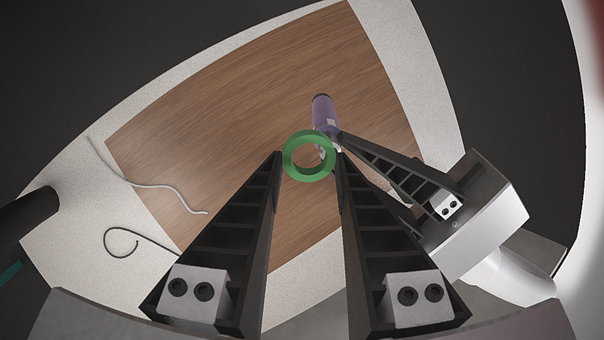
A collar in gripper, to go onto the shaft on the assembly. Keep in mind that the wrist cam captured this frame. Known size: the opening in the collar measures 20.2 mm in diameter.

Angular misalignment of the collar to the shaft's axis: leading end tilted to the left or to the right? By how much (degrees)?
Left, 6°
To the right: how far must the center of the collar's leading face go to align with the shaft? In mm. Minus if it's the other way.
13
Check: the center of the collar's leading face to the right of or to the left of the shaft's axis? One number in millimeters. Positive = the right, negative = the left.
-13
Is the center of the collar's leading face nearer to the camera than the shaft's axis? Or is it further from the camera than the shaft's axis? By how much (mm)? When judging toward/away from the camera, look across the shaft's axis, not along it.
Nearer, 2 mm
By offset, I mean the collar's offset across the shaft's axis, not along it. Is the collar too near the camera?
Yes
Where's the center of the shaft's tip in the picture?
(330, 153)
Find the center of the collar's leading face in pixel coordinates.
(308, 153)
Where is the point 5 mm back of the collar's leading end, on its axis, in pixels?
(308, 157)
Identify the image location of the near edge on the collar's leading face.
(306, 129)
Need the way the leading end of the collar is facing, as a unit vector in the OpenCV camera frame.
[-0.08, -0.53, 0.85]
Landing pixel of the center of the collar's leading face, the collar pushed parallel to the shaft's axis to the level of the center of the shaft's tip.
(308, 151)
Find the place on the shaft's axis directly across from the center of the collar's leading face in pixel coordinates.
(330, 154)
